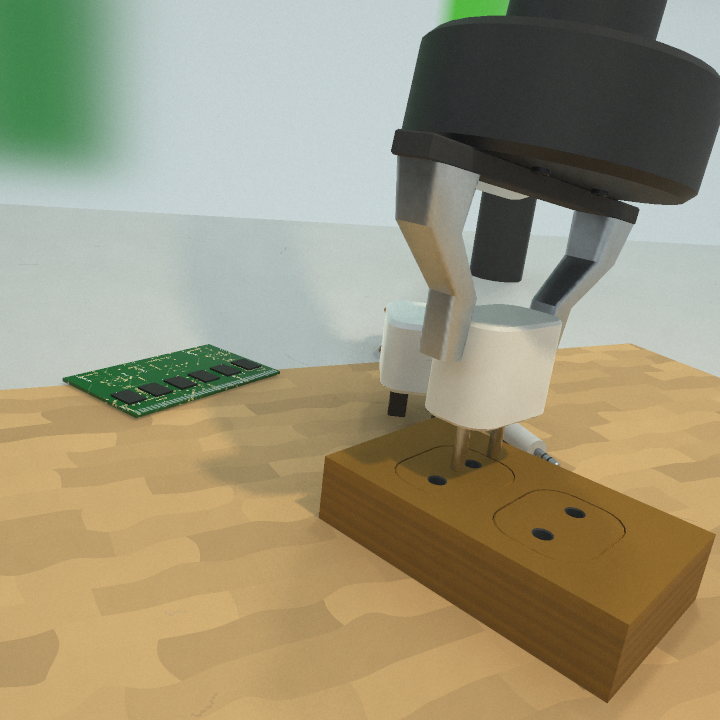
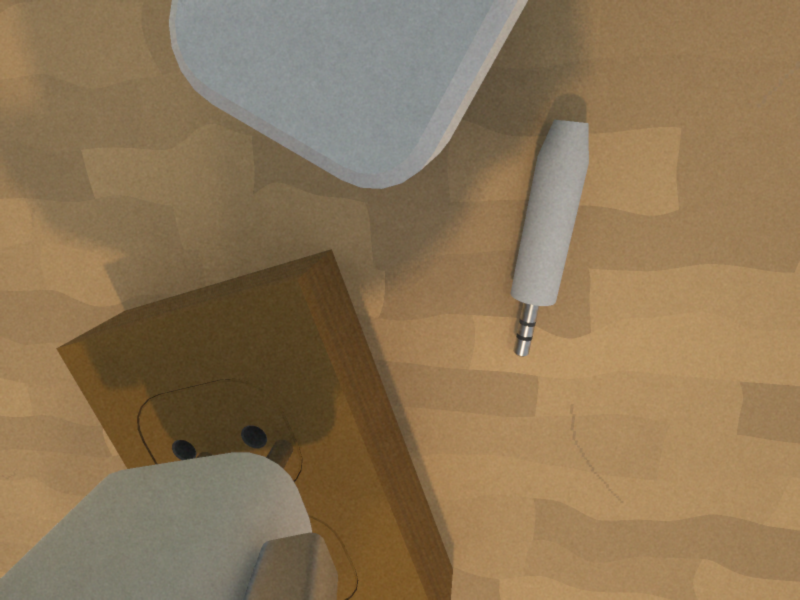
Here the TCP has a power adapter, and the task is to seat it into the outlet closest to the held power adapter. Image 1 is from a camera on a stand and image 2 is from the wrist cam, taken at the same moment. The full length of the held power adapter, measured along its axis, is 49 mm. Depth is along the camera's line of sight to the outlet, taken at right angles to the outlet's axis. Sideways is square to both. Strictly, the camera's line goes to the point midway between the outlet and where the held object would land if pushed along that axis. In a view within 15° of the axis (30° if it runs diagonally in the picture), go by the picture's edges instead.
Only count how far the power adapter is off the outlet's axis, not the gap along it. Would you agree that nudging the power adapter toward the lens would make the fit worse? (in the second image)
Yes
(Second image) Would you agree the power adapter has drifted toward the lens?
Yes
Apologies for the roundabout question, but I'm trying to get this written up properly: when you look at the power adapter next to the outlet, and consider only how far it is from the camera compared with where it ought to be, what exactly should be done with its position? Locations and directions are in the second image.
Move it farther from the camera
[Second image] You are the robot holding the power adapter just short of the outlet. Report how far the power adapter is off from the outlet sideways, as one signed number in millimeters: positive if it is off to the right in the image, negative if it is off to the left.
+6.0 mm
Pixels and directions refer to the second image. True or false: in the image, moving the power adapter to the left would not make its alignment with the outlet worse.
True
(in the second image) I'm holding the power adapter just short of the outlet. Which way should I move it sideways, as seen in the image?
Left.
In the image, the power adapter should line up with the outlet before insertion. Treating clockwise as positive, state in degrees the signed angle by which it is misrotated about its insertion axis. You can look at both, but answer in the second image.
+3°
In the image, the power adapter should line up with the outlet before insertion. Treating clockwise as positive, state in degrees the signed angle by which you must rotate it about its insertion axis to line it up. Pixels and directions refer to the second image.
-3°
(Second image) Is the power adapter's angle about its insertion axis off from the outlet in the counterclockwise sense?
No.
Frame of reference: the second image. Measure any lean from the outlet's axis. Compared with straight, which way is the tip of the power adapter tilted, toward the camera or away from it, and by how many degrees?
Away from the camera, 2°
